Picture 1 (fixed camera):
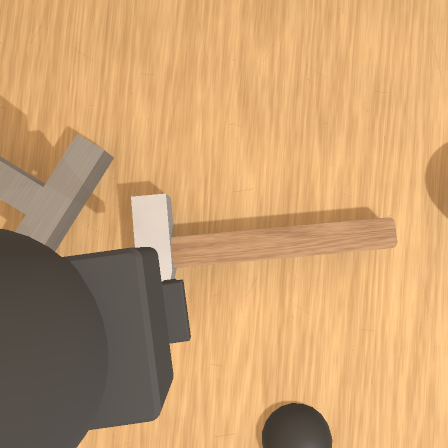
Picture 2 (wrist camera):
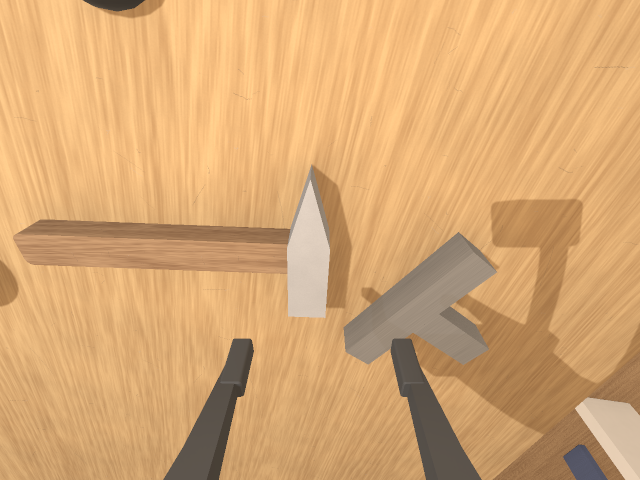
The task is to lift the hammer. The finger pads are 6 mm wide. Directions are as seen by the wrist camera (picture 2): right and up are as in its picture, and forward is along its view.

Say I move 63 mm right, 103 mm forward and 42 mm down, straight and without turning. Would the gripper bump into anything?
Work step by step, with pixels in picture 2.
Path of the gripper's tip: (322, 344) to (407, 353)
Height above the table: 104 mm to 38 mm
Nothing is in the way.
Answer: No
